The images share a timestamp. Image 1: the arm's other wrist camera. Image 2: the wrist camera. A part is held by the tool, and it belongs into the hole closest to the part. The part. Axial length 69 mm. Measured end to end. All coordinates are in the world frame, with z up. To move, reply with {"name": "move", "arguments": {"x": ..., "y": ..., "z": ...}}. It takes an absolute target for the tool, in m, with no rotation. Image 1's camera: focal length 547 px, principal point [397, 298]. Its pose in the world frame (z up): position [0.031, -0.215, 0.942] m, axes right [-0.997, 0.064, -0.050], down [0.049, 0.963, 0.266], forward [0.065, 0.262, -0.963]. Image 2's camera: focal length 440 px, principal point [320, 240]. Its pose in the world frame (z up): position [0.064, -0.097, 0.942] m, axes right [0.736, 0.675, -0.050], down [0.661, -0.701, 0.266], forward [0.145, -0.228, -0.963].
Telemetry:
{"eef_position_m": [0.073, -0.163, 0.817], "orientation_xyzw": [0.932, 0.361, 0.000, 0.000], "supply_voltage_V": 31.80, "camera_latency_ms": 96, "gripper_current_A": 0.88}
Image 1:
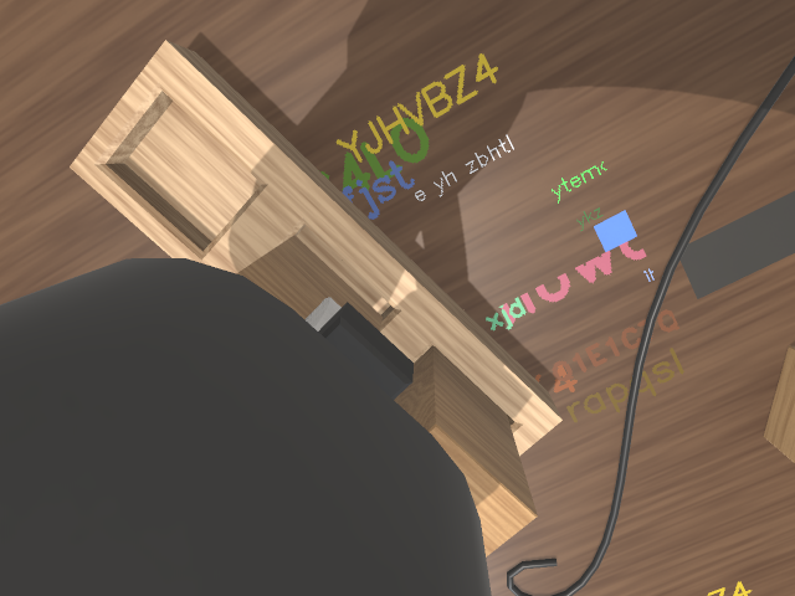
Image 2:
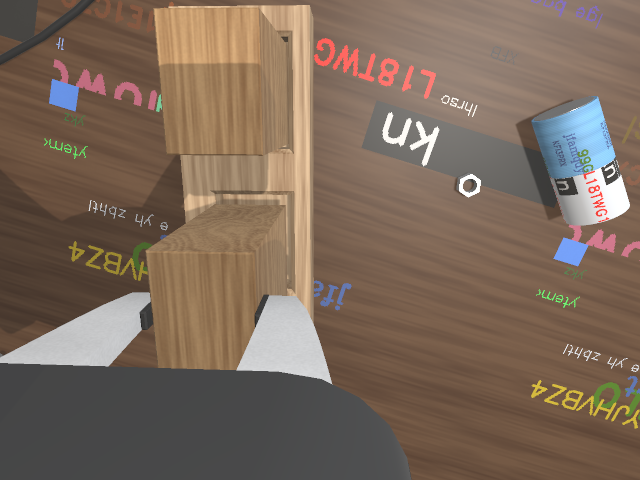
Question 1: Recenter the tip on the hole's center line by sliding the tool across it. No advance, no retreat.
{"name": "move", "arguments": {"x": 0.072, "y": -0.163, "z": 0.817}}
